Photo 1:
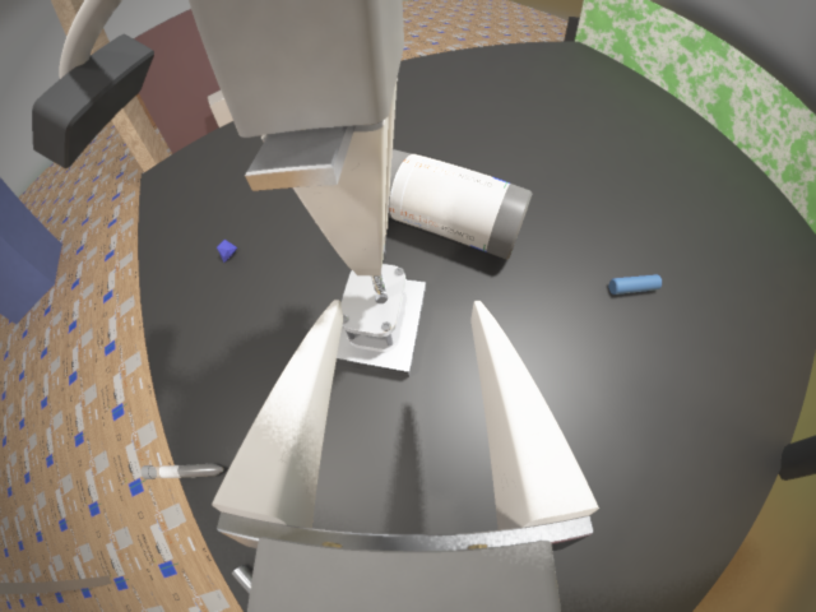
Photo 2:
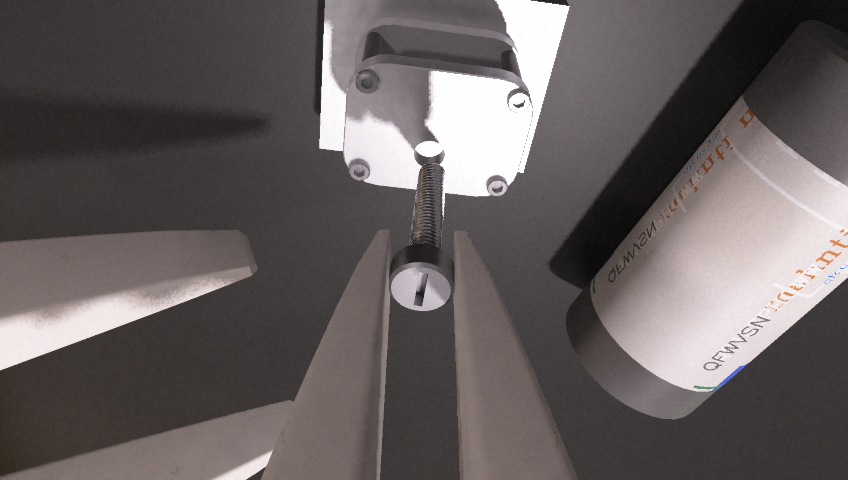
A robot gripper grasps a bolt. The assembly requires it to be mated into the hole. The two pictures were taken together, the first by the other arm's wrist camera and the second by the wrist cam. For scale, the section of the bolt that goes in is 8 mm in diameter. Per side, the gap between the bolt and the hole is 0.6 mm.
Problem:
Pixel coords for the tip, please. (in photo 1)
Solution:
x=380, y=289
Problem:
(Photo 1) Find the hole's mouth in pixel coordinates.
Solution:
x=381, y=298
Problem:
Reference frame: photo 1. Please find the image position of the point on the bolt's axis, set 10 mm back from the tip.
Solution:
x=378, y=282
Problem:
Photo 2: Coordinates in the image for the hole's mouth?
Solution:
x=429, y=154
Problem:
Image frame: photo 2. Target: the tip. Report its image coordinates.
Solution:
x=432, y=173
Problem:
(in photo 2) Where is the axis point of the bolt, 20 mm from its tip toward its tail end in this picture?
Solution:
x=428, y=216
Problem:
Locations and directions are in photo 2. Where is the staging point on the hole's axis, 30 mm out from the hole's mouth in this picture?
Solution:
x=429, y=215
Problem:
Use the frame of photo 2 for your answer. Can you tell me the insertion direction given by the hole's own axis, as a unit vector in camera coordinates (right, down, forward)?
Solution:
[0.00, -0.63, 0.78]
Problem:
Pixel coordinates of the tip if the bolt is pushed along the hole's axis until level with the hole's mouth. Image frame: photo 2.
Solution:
x=432, y=155
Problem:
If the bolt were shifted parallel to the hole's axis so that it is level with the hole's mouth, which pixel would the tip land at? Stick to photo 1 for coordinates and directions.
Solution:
x=382, y=297
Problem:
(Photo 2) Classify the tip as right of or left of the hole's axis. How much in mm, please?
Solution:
0.9 mm right
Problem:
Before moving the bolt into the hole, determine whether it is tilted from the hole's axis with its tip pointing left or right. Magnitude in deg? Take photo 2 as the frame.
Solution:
4° right
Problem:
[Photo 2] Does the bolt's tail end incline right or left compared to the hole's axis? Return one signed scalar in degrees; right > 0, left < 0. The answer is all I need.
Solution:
-4
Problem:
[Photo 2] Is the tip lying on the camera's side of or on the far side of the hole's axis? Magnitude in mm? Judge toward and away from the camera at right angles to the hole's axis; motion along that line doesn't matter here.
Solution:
0.4 mm to the far side
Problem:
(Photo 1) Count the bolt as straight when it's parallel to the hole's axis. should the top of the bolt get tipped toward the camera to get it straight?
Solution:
no
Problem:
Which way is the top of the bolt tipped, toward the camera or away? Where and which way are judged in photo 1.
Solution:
toward
